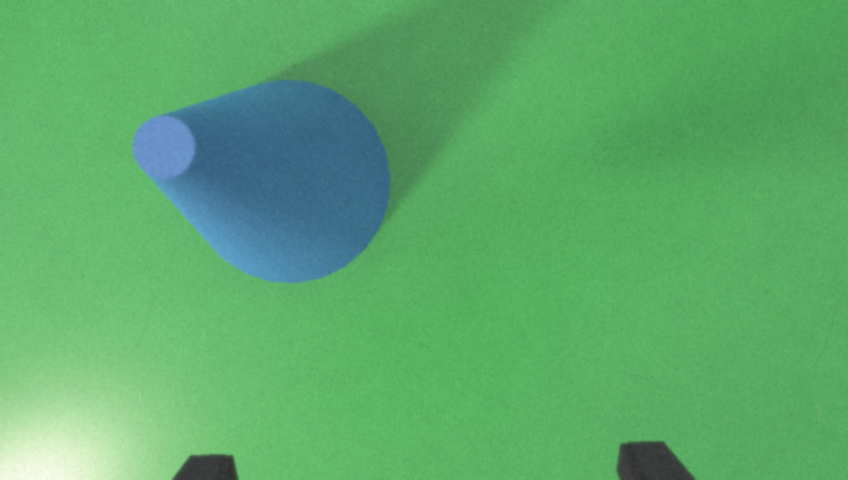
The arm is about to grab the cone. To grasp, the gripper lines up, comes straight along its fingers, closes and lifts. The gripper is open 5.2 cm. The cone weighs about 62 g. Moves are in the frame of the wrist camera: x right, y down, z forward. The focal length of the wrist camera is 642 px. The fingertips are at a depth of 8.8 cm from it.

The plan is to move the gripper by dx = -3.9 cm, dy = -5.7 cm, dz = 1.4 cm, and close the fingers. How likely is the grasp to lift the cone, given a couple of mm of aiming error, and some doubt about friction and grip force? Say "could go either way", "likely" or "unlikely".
unlikely

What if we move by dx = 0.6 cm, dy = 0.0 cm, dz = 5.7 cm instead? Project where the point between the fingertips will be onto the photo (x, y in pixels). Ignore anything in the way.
(453, 373)

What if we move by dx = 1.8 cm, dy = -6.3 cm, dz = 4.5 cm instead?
(512, 81)

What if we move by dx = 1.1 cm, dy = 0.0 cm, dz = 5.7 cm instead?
(474, 374)

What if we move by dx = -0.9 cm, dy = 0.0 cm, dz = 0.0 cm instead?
(362, 461)

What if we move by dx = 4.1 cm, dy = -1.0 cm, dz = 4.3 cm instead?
(628, 340)
